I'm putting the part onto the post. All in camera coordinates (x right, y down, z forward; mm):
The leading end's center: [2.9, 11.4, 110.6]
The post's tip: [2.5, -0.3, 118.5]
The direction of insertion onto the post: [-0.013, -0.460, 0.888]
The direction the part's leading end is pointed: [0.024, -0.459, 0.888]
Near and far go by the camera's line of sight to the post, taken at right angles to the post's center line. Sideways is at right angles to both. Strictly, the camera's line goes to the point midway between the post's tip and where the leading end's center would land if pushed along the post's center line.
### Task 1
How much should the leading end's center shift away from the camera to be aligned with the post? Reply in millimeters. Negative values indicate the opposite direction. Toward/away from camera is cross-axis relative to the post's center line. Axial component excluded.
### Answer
-7
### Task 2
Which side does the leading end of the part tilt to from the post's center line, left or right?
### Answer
Right
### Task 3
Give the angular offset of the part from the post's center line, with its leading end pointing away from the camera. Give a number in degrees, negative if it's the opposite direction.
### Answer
+0.2
